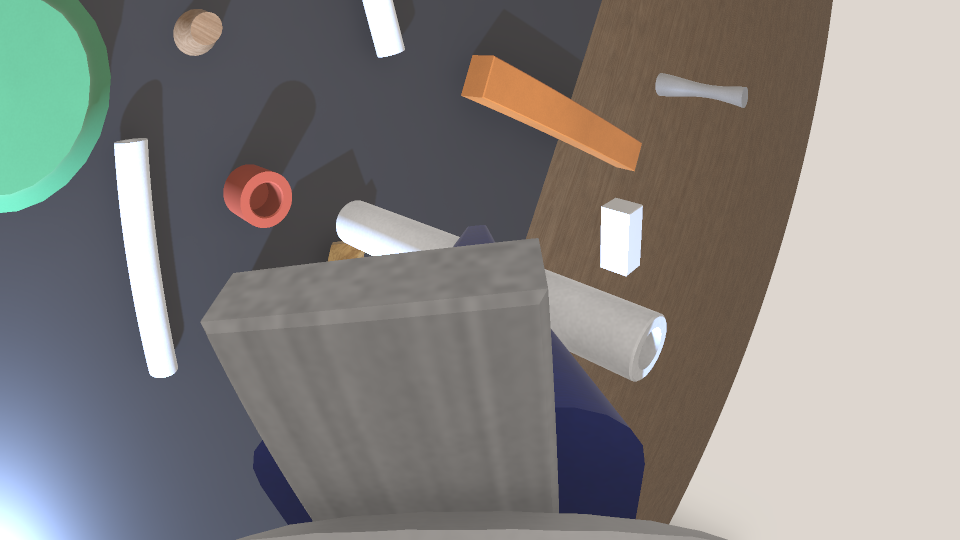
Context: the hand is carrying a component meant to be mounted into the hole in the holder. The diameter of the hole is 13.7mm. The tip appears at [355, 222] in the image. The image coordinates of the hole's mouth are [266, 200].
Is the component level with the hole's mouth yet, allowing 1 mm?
no
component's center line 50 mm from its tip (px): [473, 273]
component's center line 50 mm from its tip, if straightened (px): [473, 273]
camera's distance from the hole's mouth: 21.4 cm
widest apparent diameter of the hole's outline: 35 px
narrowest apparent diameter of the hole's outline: 31 px
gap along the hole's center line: 6.36 cm
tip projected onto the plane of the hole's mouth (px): [270, 185]

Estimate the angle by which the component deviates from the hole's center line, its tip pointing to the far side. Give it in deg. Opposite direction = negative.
0.0
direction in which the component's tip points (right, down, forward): [-0.71, -0.30, 0.64]
